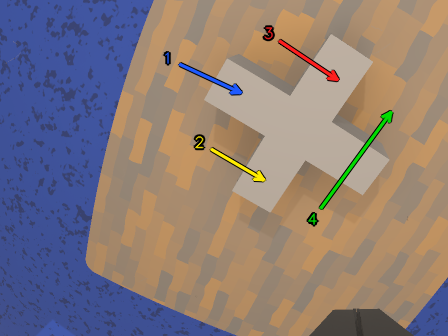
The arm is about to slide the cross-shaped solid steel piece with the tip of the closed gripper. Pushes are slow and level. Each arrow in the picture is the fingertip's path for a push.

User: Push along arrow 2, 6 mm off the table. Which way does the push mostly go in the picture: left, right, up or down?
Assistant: right

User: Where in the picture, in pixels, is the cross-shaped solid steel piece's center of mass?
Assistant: (299, 121)

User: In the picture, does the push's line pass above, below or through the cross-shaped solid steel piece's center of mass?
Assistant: Below it

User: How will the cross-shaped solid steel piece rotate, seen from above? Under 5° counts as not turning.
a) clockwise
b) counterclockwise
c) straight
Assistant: b
